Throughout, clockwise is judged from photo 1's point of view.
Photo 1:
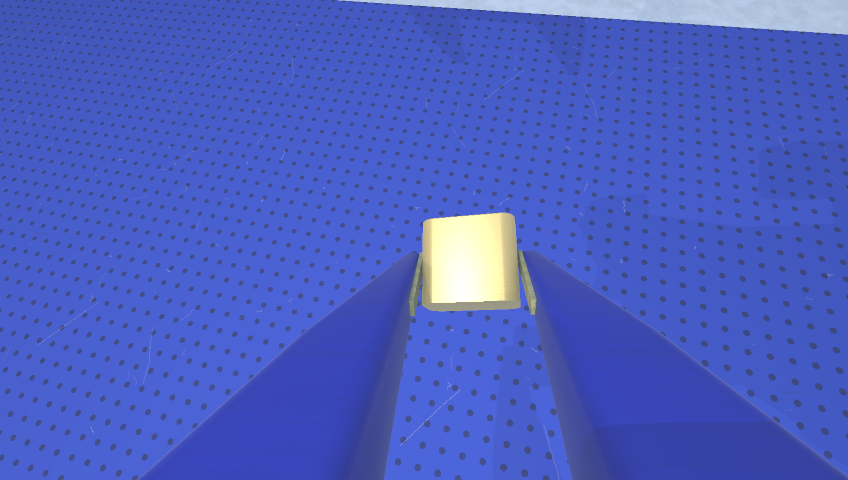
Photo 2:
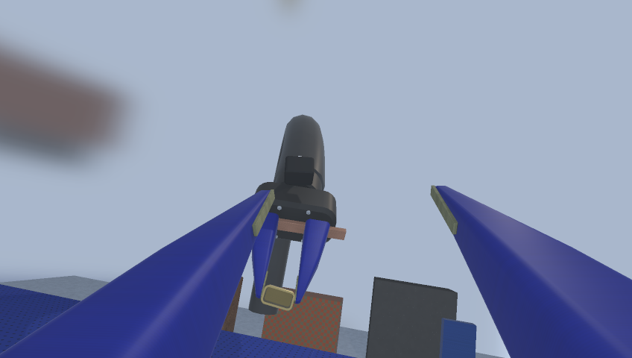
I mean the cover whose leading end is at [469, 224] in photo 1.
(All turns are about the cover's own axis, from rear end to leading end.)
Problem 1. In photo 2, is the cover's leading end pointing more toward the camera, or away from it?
Toward
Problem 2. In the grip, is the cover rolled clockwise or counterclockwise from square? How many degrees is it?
Counterclockwise, 8 deg
